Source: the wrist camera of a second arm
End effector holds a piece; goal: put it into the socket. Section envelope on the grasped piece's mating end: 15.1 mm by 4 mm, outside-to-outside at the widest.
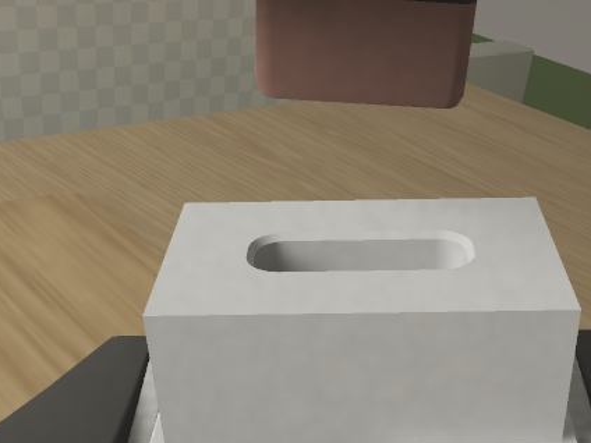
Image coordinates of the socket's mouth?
(360, 250)
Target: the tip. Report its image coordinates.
(359, 93)
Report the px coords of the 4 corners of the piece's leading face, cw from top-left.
(264, 78), (454, 90), (458, 109), (259, 97)
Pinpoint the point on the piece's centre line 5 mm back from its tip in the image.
(364, 23)
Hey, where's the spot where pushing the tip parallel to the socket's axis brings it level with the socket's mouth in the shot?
(361, 246)
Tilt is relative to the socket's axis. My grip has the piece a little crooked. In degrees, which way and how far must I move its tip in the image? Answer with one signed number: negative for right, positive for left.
-5°
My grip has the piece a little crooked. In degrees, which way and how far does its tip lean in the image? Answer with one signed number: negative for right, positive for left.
5°
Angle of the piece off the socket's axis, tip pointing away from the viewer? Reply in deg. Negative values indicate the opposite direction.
4
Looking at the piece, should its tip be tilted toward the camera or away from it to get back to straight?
toward
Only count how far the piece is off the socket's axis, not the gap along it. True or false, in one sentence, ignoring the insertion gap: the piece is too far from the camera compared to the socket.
True, it is too far from the camera.
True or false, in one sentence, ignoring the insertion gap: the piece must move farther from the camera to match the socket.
False, it must not move farther from the camera.
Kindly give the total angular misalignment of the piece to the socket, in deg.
6
